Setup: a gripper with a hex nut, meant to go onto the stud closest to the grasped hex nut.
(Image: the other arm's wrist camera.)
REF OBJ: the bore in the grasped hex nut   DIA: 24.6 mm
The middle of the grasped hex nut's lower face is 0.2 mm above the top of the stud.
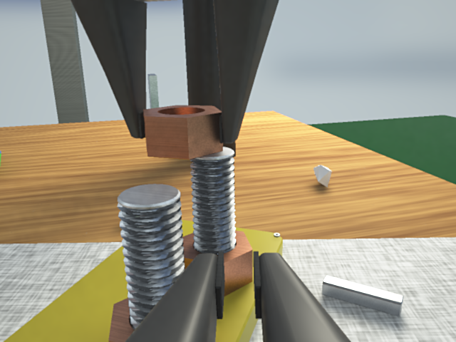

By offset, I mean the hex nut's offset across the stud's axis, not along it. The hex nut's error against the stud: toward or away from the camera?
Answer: Away

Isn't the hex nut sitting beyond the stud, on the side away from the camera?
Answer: Yes

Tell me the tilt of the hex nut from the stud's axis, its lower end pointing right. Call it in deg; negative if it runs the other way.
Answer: 0

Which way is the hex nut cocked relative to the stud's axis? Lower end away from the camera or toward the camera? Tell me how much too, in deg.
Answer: 0°

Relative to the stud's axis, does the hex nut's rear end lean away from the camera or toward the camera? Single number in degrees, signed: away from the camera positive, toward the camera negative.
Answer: 0
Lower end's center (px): [183, 148]
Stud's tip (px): [211, 151]
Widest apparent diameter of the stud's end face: 42 px
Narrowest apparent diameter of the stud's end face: 11 px
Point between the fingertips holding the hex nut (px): [183, 139]
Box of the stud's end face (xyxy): [191, 146, 232, 157]
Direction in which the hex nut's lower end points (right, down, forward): [0.02, 0.95, 0.30]
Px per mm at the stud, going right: 1.9
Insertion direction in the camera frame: [0.02, 0.95, 0.30]
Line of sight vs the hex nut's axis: 76°
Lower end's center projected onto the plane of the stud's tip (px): [183, 149]
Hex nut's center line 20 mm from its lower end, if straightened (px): [181, 111]
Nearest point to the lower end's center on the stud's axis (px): [211, 151]
